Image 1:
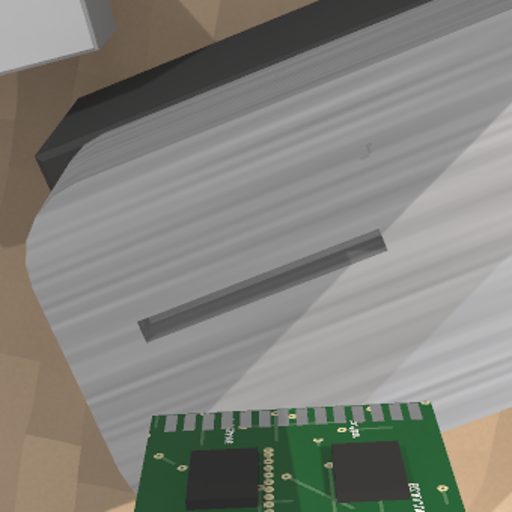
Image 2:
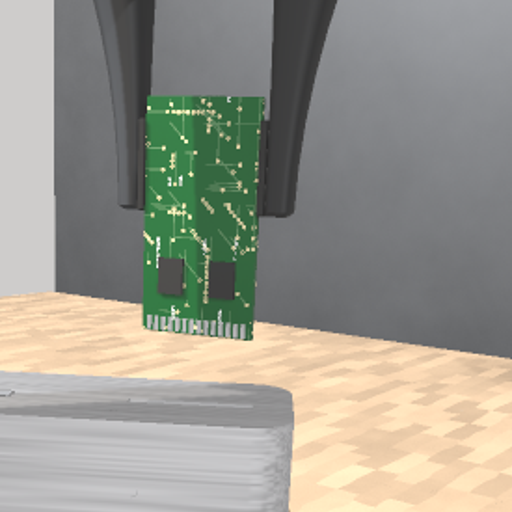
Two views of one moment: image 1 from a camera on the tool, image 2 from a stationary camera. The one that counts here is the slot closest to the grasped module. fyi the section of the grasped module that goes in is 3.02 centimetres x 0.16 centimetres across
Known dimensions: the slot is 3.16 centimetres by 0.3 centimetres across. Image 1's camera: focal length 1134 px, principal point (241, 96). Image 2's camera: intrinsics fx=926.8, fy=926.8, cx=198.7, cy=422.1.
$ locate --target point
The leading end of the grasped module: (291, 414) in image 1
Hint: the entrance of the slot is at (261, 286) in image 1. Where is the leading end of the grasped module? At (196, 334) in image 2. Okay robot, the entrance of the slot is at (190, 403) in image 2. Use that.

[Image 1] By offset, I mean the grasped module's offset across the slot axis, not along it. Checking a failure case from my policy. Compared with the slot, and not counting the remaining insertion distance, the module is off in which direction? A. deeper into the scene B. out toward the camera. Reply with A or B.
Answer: A
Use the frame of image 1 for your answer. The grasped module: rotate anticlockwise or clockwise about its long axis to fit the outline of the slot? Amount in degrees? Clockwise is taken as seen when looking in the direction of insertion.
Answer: 18.8° anticlockwise
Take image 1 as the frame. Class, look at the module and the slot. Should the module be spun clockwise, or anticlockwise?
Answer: anticlockwise
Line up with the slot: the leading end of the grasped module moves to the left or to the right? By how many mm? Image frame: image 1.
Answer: 3 mm left
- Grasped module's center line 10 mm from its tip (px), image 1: (294, 462)
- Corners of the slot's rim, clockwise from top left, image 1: (136, 321), (378, 228), (387, 250), (146, 343)
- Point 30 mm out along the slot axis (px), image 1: (262, 402)
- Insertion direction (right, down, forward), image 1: [0.01, -0.20, 0.98]
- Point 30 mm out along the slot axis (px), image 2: (194, 283)
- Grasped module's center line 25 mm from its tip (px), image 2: (199, 235)
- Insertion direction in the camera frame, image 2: [-0.04, 0.96, 0.26]
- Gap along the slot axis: 16 mm
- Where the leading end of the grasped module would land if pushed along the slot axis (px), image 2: (194, 395)
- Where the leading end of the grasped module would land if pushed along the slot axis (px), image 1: (287, 351)
